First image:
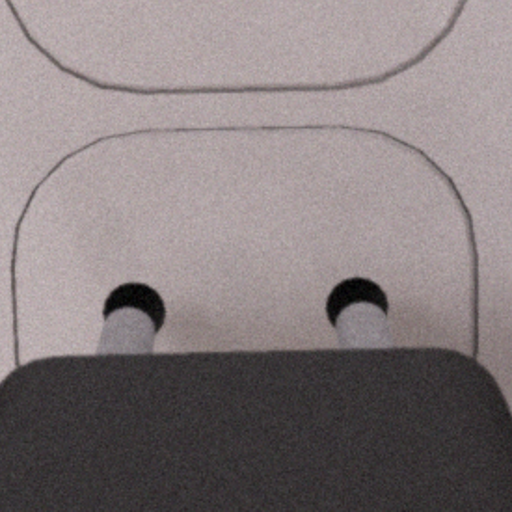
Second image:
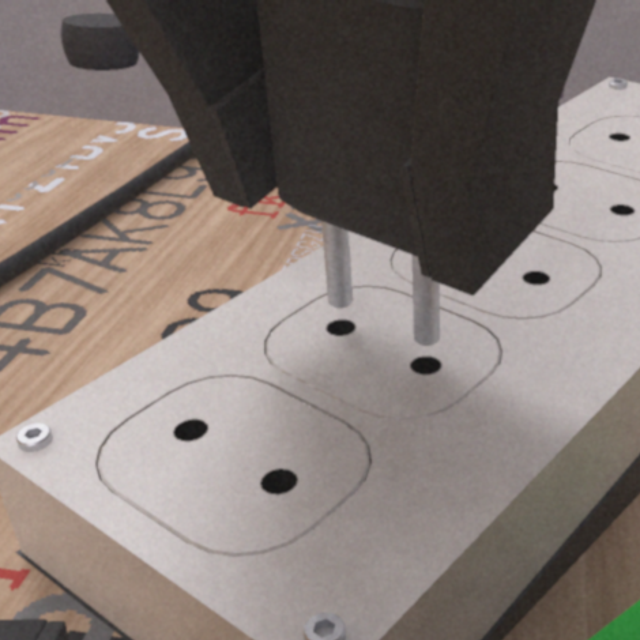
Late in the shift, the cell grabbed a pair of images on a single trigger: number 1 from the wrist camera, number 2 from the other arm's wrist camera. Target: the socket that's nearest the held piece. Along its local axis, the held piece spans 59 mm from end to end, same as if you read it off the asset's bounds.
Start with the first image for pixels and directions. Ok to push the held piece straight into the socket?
Yes. It's lined up and straight, so guide it straight in.
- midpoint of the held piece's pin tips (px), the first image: (245, 328)
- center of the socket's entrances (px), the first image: (245, 309)
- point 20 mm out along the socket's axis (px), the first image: (246, 421)
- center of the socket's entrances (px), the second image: (382, 345)
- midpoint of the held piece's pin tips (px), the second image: (382, 321)
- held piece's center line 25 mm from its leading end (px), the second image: (376, 187)
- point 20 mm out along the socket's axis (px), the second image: (377, 244)
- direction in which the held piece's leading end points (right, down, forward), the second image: [0.02, 0.82, 0.57]
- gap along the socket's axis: 4.9 mm
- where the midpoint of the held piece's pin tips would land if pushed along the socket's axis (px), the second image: (383, 344)
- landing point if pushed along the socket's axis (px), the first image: (245, 305)
